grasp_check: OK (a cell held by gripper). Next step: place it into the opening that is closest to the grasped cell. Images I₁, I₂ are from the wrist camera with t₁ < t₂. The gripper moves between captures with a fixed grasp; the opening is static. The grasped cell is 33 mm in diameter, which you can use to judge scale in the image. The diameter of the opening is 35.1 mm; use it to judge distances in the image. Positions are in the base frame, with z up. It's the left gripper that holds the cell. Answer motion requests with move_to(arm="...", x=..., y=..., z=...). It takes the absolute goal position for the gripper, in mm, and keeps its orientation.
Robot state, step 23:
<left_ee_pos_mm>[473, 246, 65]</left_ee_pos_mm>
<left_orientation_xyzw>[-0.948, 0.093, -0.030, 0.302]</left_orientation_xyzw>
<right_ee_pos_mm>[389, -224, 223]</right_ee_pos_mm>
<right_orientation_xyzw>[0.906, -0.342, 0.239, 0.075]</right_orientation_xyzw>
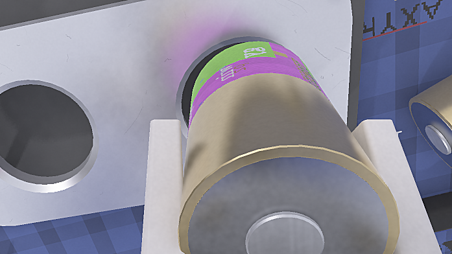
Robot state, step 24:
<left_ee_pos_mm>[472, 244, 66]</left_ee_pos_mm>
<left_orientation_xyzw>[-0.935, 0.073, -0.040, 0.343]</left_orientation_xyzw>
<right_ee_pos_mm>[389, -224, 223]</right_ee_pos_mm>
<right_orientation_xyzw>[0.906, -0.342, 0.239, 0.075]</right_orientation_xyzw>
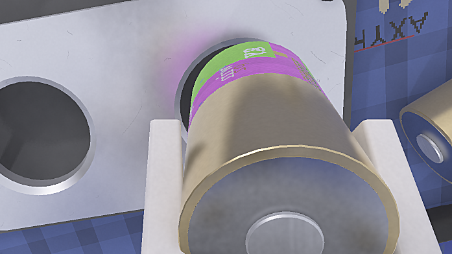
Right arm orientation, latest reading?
[0.906, -0.342, 0.239, 0.075]

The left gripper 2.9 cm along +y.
move_to(arm="left", x=472, y=273, z=66)
